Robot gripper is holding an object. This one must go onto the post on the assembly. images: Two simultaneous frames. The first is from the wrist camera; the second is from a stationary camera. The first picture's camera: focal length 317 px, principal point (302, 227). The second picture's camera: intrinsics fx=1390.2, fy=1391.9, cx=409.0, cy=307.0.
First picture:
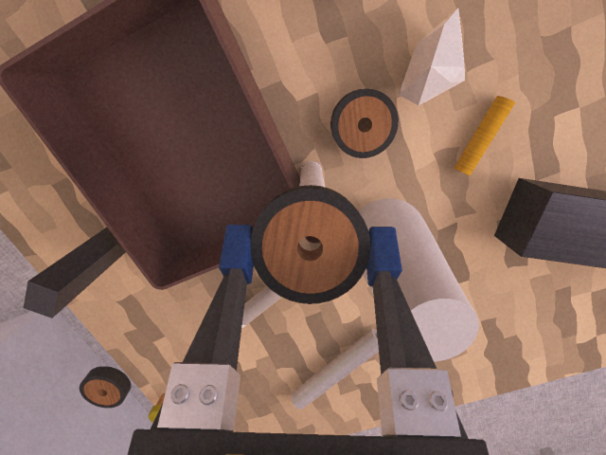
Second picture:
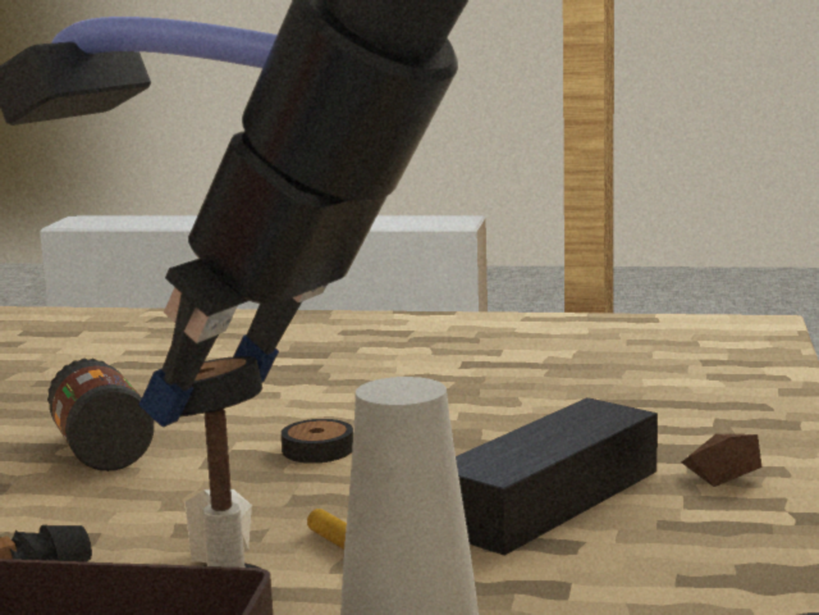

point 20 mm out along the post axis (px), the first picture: (316, 257)
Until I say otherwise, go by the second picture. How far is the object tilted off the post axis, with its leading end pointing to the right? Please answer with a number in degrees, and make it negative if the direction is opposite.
8
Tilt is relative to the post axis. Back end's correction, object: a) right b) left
a
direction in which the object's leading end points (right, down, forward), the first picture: [0.03, -0.22, 0.97]
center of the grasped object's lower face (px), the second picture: (210, 401)
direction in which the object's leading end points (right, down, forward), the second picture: [0.19, 0.97, 0.16]
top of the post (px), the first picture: (315, 235)
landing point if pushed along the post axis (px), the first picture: (310, 235)
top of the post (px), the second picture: (214, 409)
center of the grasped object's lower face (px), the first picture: (310, 239)
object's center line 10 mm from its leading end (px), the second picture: (205, 378)
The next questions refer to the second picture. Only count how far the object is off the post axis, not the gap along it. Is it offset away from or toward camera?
Toward
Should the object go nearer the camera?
No
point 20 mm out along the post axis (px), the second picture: (211, 364)
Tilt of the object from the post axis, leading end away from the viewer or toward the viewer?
toward
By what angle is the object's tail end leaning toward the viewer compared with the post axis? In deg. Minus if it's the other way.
-6
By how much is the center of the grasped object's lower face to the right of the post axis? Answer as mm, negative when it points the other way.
-1.5
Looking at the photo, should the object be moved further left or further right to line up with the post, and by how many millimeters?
Further right, 1.5 mm
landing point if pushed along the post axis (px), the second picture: (211, 411)
